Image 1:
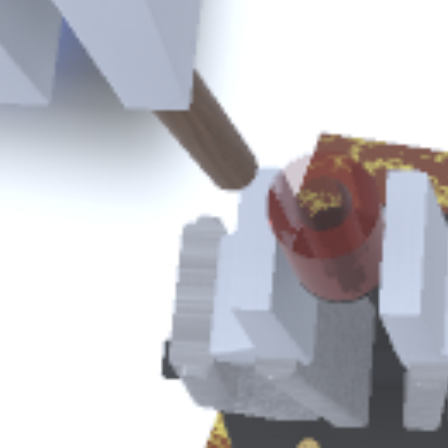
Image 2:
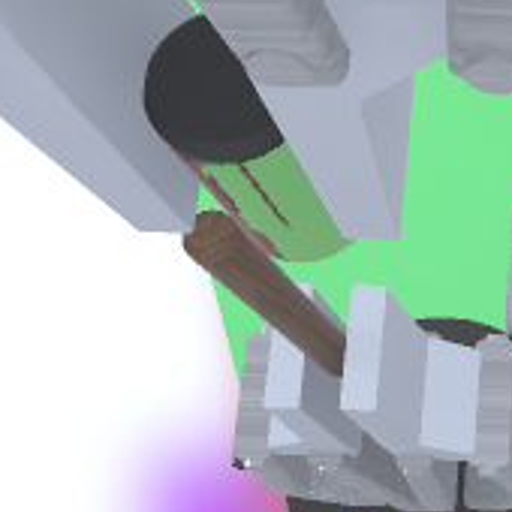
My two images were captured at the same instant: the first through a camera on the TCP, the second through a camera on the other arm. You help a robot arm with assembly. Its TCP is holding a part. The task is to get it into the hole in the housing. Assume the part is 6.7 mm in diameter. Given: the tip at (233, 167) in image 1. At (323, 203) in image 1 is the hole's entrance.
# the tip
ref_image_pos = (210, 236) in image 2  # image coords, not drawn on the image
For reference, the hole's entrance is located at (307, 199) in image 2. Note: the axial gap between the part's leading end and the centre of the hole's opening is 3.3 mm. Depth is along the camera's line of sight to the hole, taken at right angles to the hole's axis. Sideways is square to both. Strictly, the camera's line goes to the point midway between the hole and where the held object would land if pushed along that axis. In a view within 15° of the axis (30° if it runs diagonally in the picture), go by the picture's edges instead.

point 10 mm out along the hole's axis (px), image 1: (314, 180)
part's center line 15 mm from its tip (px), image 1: (207, 134)
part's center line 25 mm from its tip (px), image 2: (271, 293)
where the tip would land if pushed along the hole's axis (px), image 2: (199, 226)
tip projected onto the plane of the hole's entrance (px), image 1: (237, 175)
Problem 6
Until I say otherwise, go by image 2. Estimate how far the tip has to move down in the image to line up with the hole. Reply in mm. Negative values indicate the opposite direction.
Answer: -3.1
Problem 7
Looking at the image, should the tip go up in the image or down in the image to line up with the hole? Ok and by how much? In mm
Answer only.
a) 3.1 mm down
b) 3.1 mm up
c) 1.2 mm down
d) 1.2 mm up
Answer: b
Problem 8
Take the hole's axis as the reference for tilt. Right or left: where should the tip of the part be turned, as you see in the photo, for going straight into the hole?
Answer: left
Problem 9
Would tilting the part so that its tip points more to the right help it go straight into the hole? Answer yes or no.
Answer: no
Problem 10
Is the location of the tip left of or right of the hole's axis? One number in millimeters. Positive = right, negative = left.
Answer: -12.3
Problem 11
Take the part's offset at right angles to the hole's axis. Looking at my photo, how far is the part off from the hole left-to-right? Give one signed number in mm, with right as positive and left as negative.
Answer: -12.3 mm
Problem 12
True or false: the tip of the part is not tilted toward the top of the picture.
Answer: True
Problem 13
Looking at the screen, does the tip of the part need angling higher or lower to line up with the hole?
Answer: Higher
